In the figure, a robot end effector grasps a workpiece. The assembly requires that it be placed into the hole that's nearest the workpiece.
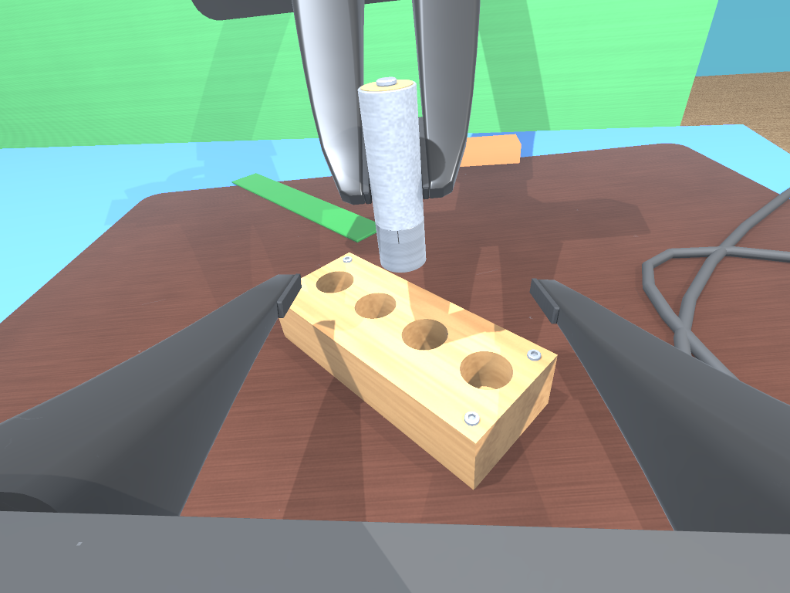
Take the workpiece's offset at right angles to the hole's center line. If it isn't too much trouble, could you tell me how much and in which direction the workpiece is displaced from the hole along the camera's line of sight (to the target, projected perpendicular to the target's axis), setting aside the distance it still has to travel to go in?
2.4 mm toward the camera

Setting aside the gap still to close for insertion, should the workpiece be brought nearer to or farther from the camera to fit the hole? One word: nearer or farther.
farther
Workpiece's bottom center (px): (403, 260)
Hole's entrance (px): (424, 333)
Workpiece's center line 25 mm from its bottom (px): (396, 184)
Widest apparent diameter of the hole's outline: 46 px
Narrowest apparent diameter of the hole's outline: 31 px
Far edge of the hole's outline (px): (423, 319)
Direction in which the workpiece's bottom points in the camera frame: [0.09, 0.80, 0.60]
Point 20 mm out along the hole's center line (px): (421, 289)
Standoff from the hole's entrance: 33.4 mm
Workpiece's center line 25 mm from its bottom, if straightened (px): (396, 184)
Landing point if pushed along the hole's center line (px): (410, 339)
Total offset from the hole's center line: 5.8 mm
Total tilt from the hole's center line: 0 degrees
